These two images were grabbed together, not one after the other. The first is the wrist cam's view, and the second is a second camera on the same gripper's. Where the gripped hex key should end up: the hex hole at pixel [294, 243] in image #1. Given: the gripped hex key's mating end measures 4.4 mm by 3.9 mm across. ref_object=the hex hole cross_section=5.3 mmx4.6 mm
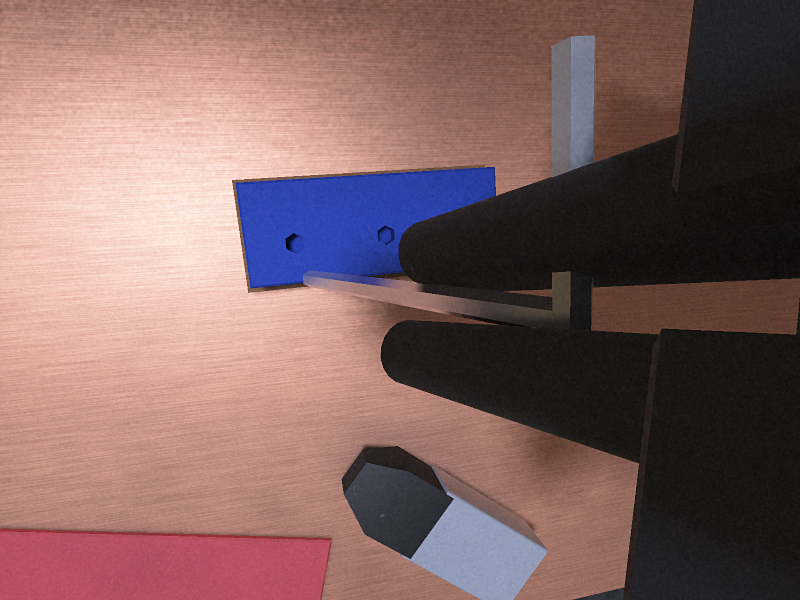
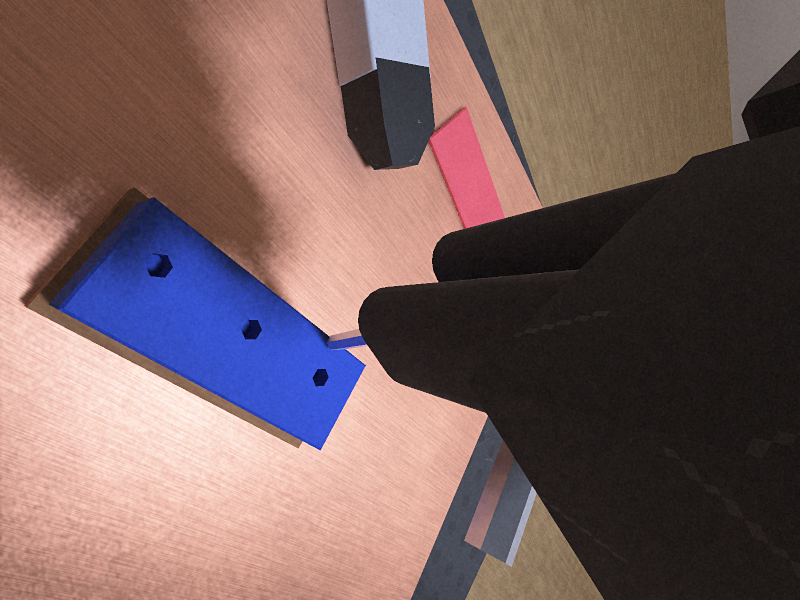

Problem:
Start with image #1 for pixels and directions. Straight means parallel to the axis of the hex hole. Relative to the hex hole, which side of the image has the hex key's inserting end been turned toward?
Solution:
Left

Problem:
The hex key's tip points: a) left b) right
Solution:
a

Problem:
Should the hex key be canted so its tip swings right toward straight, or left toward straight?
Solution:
Right

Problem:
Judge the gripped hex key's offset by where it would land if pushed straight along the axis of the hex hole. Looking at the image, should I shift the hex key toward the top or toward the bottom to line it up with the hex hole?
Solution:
Shift it toward the top of the image.

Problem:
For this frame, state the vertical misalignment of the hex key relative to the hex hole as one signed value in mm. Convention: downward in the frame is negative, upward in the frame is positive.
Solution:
-9.1 mm

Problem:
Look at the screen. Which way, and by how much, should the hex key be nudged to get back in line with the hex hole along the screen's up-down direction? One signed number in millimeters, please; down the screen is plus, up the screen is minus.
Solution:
-9.1 mm

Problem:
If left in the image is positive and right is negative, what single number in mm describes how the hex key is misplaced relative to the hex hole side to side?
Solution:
-3.5 mm
